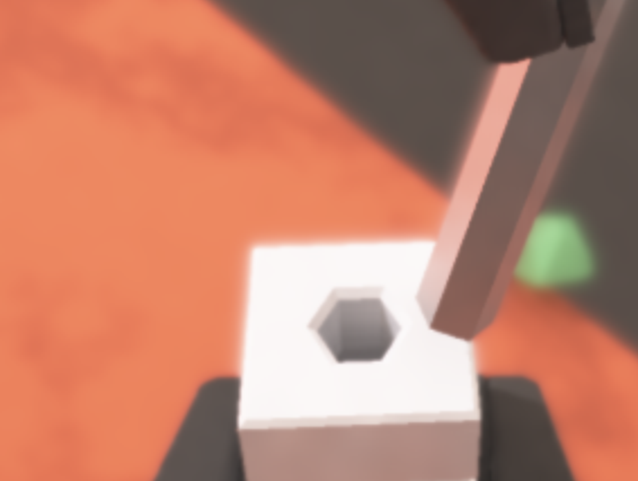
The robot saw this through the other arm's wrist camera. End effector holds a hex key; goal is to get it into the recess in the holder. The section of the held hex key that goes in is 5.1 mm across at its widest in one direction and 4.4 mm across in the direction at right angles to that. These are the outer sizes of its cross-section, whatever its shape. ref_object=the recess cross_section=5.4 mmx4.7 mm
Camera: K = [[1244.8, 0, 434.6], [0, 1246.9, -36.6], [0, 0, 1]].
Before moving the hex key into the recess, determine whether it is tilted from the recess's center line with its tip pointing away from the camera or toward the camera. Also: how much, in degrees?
10 degrees toward
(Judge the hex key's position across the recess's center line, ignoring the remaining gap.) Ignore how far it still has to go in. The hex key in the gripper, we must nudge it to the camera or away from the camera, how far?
Away from the camera, 1.1 mm.
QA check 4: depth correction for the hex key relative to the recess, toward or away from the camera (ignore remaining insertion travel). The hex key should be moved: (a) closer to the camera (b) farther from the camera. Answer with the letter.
b
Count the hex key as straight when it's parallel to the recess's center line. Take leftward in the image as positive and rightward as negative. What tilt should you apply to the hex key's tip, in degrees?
-16°
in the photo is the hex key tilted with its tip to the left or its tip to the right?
left
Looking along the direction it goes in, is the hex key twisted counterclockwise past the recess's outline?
No.
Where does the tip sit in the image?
[453, 314]
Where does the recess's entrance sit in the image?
[359, 324]
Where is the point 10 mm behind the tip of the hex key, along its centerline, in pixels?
[502, 187]
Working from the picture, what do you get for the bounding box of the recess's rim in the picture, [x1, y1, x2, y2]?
[318, 292, 400, 357]
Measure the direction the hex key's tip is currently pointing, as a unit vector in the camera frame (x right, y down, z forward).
[-0.27, 0.85, 0.44]
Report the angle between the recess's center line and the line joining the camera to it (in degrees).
36
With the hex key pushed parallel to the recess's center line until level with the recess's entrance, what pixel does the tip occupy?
[452, 337]
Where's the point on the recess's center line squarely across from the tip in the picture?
[358, 301]
